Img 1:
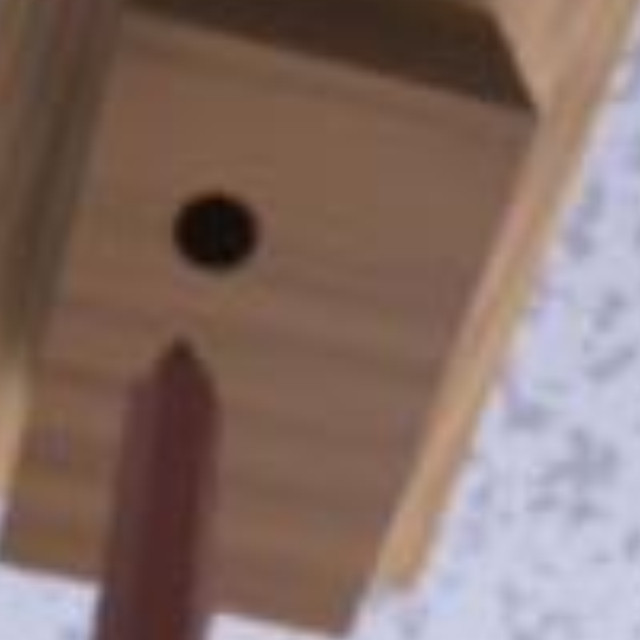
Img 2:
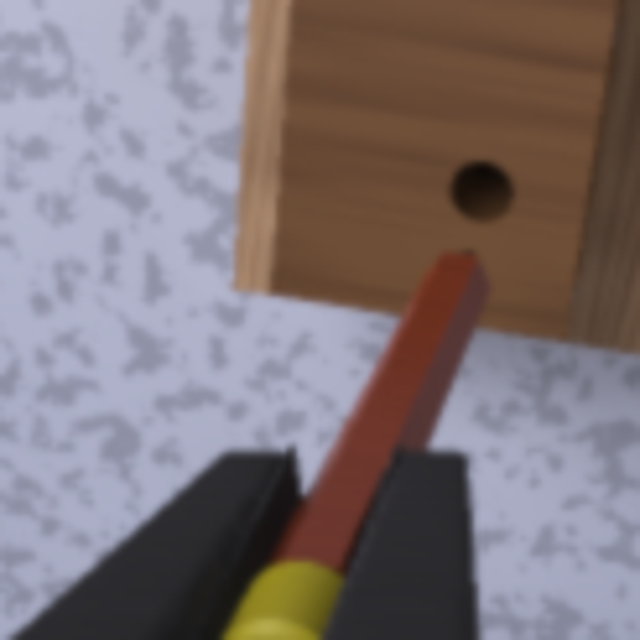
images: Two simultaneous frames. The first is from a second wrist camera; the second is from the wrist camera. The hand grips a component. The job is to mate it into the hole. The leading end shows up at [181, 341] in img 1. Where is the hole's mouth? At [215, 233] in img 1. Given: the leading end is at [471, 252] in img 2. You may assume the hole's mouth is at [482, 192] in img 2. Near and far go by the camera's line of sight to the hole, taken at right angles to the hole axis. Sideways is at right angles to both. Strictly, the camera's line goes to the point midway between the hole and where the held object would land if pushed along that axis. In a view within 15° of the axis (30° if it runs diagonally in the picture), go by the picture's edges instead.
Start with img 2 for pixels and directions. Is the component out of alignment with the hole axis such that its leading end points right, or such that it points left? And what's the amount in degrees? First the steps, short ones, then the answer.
Leading end at [471, 252]
50 mm back along its center line: [407, 389]
If it were straight, that would be at [407, 389]
The difference has a component of 0.0 px left
At about 8.27 px/mm, that's 0.0 / 8.27 = 0.0 mm
Its tail end leans asin(0.0 / 50) = 0° that way
Answer: 0°
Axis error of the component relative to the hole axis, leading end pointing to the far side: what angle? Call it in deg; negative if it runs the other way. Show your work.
If it were straight, the component would be seen about 22° from end-on
It's seen about 22° from end-on
Its tail end leans 22 - 22 = 0°
Answer: 0
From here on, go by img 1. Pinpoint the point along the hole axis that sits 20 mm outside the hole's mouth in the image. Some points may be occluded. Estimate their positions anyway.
[211, 300]
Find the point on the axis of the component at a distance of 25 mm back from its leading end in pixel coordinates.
[169, 457]
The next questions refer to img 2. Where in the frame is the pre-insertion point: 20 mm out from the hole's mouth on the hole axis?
[464, 227]
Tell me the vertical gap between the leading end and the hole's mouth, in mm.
31.9
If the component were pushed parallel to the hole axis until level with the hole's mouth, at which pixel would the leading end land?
[499, 193]
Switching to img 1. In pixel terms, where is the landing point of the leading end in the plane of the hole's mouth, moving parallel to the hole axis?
[193, 229]
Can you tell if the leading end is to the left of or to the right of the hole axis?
left
